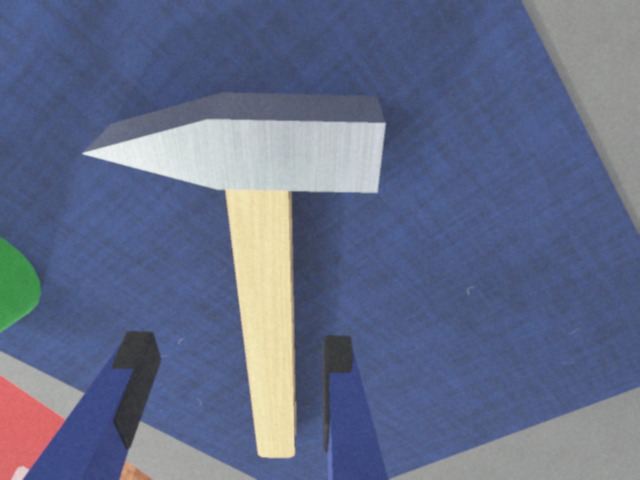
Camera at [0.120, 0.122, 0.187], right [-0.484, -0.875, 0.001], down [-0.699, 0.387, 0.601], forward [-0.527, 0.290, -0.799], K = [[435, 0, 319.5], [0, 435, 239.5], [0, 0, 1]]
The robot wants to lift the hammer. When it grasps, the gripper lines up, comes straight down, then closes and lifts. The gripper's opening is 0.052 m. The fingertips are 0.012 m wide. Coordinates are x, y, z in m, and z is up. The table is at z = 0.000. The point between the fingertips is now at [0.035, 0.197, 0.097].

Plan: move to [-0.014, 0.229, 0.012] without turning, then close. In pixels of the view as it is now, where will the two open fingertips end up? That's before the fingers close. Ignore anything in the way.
[219, 292] and [313, 294]

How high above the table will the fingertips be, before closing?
0.012 m

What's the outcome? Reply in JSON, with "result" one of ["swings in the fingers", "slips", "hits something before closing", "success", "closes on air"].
{"result": "swings in the fingers"}

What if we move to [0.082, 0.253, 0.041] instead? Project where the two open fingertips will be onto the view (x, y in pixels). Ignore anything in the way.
[13, 212] and [145, 216]

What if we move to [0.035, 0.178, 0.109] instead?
[199, 357] and [384, 361]

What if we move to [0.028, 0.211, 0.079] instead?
[158, 329] and [300, 332]

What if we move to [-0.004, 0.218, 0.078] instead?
[198, 380] and [324, 382]
